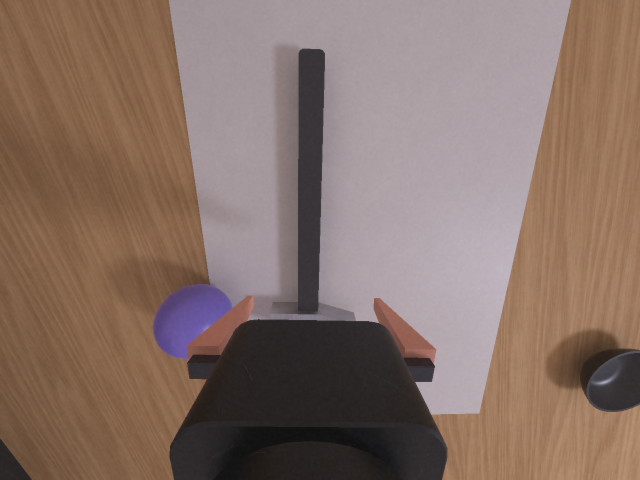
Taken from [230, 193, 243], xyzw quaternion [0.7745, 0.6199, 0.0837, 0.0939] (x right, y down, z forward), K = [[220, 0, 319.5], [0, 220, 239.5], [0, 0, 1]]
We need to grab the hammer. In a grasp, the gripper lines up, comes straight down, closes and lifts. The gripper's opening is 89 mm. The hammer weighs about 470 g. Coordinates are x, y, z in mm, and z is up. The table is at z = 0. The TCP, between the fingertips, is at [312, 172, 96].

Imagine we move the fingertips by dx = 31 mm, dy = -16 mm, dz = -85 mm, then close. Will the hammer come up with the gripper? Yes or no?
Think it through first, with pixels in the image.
Open fingertips: [268, 288] and [346, 290]
Their height above the table: 11 mm
Way in: clear.
The fingers overlap it by 8 mm from their tips.
Width at the pads: 22 mm
Once gripped, the pads press on it head-on.
Weight: about 470 g
Center of mass: [305, 302], 16 mm horizontally from the middle of where it's gripped
The pads can hold that.
Answer: Yes

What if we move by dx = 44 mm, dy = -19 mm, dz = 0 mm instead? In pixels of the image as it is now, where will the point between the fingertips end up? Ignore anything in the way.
[302, 355]

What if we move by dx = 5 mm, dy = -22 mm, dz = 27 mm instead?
[280, 338]
